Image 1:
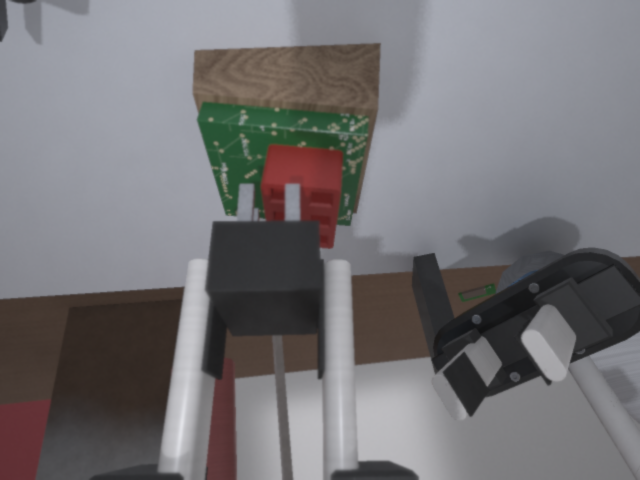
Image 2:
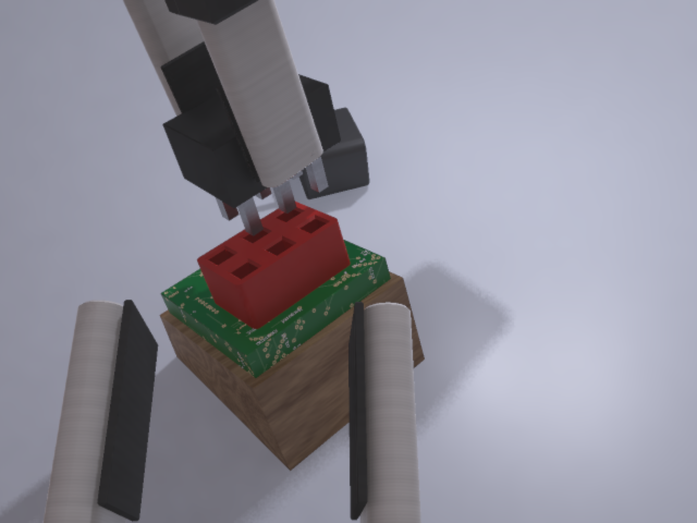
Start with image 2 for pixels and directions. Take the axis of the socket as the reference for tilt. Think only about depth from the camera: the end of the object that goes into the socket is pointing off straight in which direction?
Away from the camera
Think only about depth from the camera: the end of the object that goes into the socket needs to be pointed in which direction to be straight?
Toward the camera
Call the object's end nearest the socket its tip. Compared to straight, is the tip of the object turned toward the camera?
No
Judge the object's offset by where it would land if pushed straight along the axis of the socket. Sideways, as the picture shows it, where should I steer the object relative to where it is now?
Further left
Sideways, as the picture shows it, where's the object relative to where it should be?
Too far right
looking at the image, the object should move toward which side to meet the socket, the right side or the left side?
the left side
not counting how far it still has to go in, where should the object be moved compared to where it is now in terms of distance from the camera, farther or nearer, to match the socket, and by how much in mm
nearer, 11 mm
